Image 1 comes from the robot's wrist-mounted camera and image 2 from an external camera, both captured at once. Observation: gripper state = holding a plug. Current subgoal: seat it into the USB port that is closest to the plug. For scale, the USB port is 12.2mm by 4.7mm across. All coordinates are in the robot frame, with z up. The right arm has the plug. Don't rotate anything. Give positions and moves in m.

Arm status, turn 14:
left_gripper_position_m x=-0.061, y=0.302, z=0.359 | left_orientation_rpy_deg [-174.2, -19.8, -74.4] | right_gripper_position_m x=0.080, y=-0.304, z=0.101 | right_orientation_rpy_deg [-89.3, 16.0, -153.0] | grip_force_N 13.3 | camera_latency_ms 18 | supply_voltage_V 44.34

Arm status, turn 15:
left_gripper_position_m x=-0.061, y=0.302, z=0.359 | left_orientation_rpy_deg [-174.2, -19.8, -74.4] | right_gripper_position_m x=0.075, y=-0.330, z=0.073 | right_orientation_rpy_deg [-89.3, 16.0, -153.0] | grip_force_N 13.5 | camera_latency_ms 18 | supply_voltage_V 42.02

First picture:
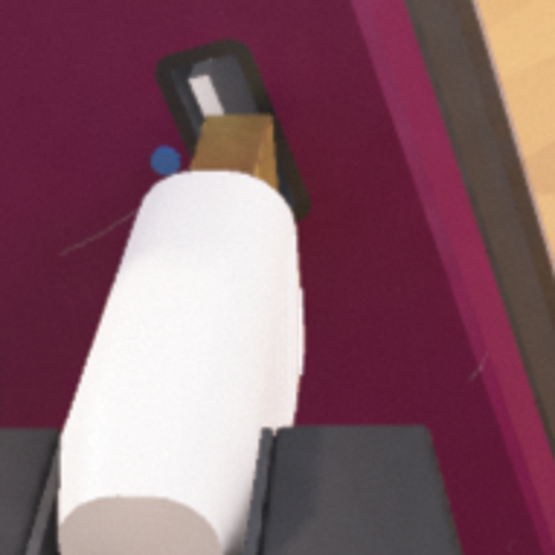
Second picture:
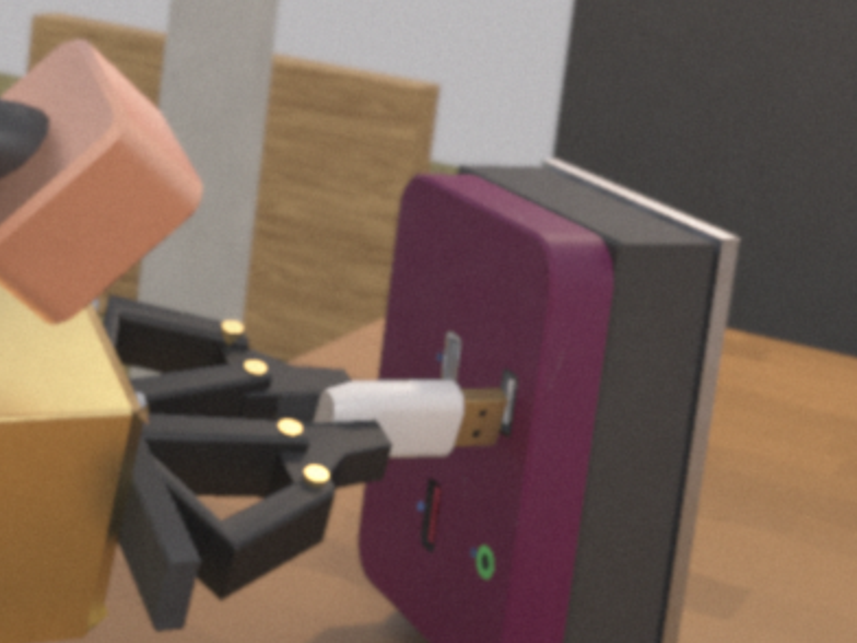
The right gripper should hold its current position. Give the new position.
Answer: x=0.075, y=-0.330, z=0.073
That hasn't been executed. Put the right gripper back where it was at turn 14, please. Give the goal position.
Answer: x=0.080, y=-0.304, z=0.101
